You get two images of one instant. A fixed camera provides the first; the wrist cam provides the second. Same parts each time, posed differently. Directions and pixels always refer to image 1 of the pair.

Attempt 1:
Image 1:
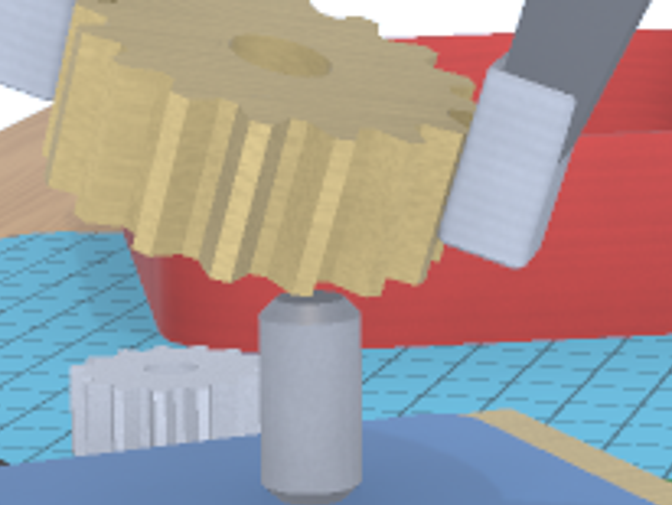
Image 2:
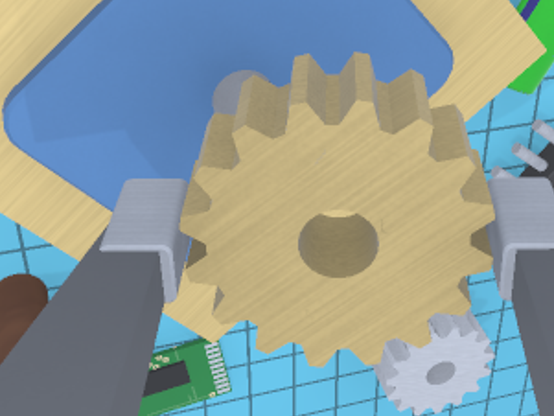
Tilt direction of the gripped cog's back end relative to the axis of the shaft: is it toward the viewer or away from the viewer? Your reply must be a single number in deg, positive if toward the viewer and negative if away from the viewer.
11.3
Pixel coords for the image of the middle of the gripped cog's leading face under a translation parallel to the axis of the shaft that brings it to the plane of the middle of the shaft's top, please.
(242, 294)
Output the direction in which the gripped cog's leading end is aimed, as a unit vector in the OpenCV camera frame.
[-0.22, 0.82, 0.54]

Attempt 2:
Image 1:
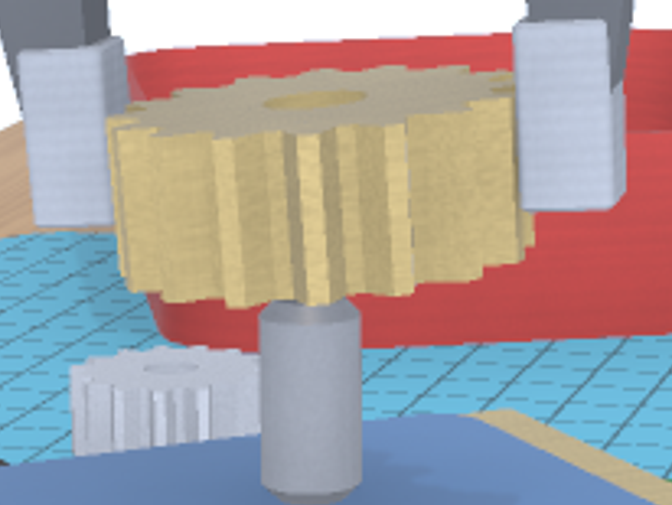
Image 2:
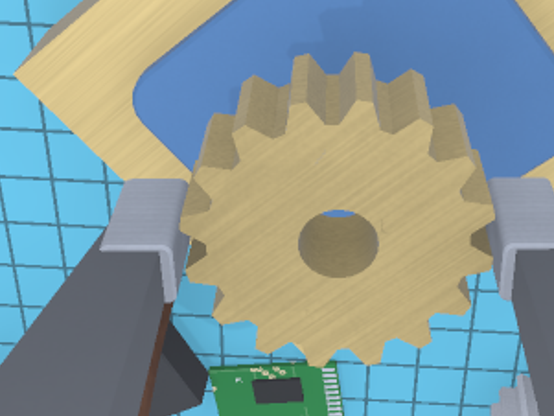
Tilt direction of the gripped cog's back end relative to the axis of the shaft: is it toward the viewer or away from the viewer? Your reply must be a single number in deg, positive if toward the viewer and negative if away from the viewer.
0.8
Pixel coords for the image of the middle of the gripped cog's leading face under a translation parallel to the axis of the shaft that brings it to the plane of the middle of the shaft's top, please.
(326, 297)
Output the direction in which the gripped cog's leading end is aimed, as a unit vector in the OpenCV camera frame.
[0.10, 0.92, 0.37]

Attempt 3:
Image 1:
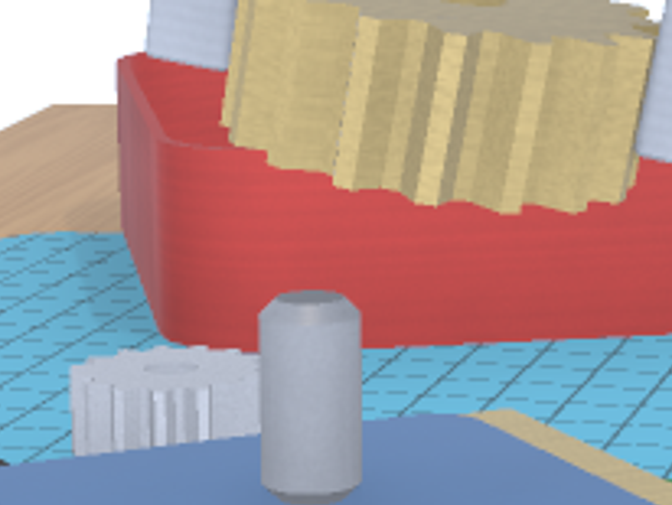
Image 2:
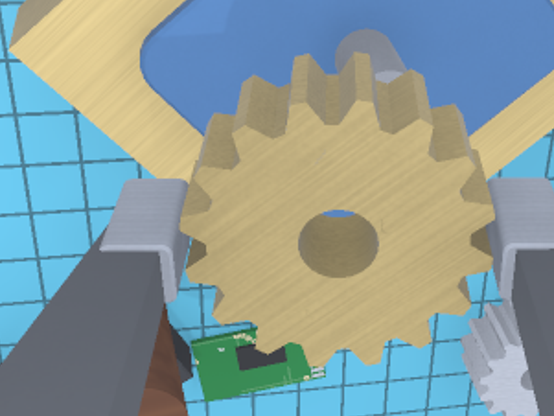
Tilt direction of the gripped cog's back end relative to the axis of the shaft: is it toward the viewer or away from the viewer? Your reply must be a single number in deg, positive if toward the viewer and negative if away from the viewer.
4.3
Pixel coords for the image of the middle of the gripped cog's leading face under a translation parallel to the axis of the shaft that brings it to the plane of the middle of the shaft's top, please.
(425, 290)
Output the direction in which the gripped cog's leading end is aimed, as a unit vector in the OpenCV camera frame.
[-0.13, 0.89, 0.44]
